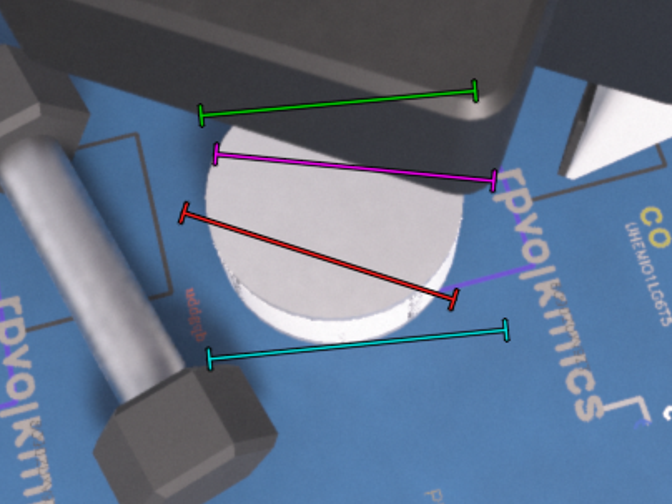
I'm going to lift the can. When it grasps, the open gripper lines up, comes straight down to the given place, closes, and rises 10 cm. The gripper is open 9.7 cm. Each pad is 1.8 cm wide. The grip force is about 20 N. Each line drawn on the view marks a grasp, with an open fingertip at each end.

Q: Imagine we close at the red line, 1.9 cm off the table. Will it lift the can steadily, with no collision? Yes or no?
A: Yes
